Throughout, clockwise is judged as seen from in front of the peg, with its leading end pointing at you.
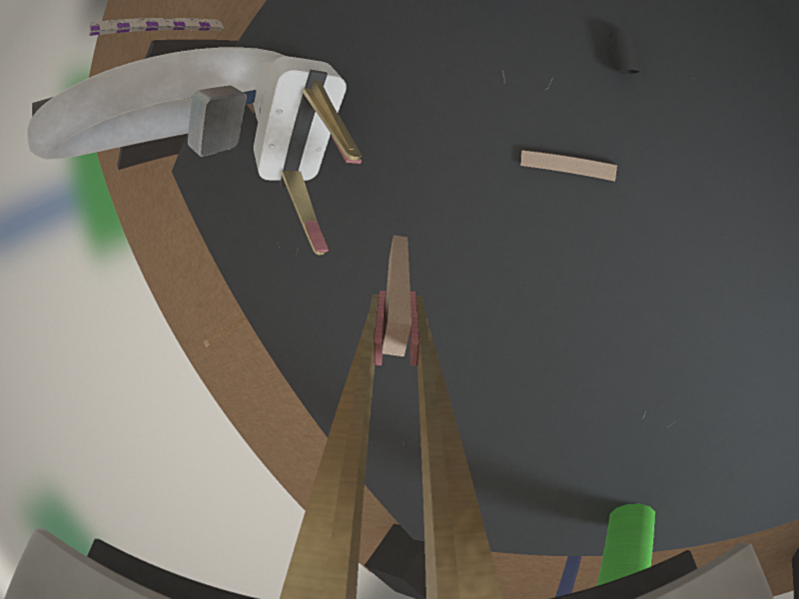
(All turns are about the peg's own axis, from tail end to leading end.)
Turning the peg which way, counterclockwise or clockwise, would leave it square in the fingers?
clockwise
